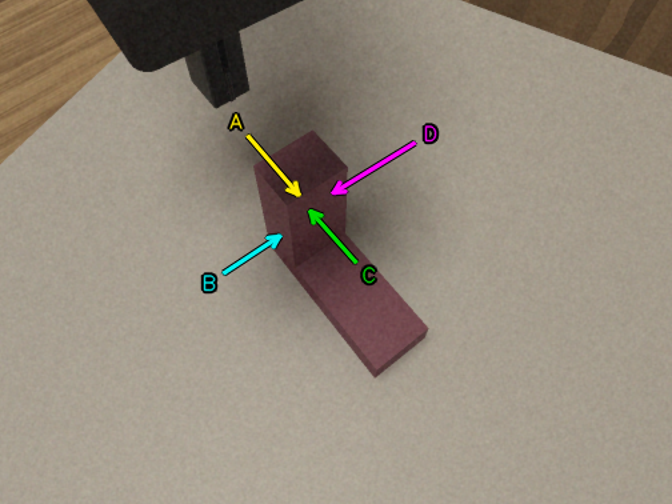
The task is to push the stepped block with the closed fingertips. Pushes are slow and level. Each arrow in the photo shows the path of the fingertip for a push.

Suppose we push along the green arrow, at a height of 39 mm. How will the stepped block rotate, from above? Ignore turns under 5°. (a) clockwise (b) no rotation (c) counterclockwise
b
